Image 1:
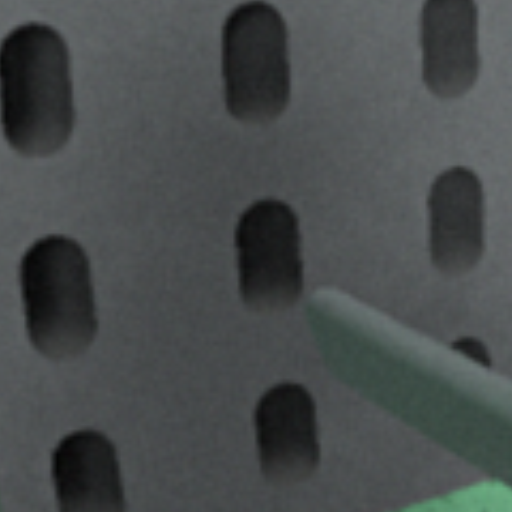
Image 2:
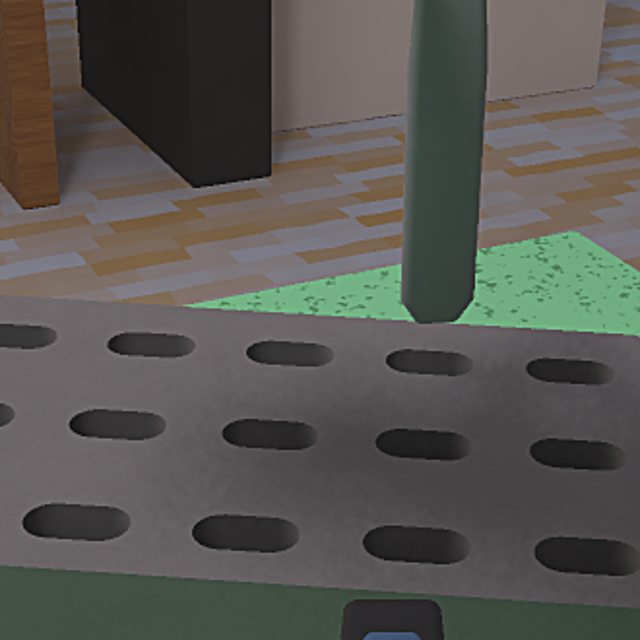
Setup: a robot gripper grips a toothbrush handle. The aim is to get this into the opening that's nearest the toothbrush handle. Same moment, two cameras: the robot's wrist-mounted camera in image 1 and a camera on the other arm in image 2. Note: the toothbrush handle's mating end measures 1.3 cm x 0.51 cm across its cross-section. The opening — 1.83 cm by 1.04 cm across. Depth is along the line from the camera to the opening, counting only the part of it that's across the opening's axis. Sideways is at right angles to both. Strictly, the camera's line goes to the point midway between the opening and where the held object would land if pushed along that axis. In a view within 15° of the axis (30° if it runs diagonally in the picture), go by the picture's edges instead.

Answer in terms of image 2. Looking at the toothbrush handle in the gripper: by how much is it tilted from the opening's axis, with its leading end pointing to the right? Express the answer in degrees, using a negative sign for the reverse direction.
1
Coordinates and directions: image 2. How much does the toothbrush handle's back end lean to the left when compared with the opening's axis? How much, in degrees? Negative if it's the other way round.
1
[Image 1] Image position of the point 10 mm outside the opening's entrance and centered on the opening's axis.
[296, 275]
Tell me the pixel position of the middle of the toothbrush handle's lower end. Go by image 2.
[436, 319]
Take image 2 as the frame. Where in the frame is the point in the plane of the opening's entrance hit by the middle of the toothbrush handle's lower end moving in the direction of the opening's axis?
[427, 458]
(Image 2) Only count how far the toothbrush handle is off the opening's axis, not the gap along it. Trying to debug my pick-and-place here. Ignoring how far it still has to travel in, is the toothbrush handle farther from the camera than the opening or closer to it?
Closer
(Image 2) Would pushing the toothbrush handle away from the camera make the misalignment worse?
No
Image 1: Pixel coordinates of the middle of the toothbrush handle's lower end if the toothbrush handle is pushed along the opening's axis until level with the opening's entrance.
[238, 270]
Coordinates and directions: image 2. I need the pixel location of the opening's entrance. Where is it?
[424, 444]
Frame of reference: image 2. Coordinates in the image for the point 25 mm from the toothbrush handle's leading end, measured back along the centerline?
[442, 182]
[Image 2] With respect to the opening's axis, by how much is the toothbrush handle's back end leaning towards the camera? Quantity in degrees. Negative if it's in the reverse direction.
-1
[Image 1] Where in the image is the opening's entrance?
[269, 258]
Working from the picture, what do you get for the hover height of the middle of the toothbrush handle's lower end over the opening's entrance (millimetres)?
28.8
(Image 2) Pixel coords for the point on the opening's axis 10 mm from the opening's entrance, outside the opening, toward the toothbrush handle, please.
[426, 398]
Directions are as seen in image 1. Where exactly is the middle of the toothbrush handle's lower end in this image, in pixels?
[321, 326]
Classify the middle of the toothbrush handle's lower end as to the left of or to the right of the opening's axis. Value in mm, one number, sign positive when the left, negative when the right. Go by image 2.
-0.8
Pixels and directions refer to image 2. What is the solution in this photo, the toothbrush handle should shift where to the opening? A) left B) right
A
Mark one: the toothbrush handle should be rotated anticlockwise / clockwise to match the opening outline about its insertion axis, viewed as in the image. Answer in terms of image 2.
clockwise
